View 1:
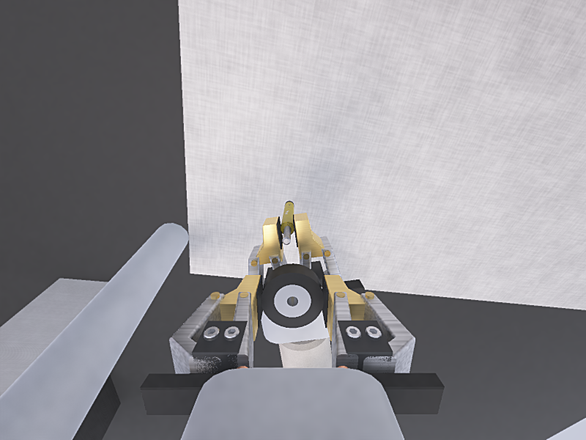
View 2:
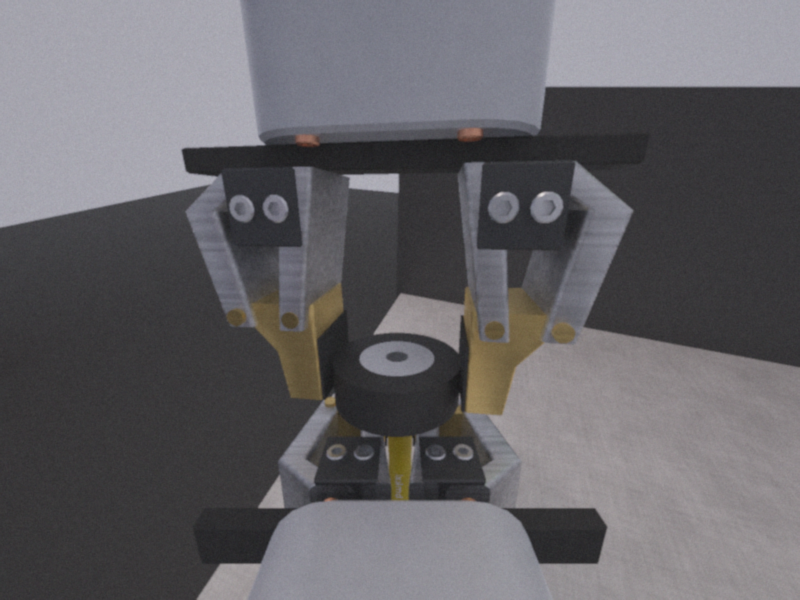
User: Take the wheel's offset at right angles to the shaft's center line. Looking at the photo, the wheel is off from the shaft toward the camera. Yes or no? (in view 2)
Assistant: Yes

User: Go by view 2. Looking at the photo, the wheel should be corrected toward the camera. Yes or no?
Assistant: No

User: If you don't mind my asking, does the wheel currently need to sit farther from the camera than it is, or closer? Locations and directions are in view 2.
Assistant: farther

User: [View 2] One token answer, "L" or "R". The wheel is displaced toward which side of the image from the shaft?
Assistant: L
